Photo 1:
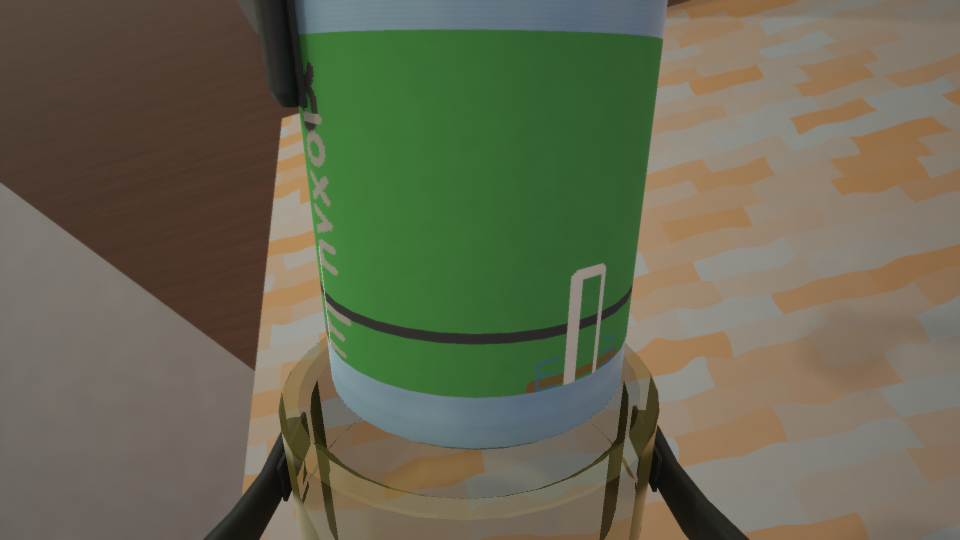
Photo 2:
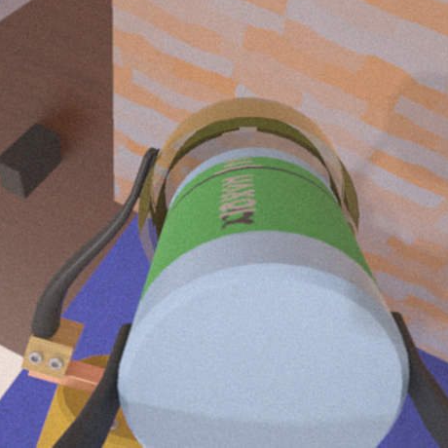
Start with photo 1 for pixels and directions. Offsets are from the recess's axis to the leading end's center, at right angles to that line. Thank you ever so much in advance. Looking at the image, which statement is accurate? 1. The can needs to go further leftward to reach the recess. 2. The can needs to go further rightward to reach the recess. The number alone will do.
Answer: 1
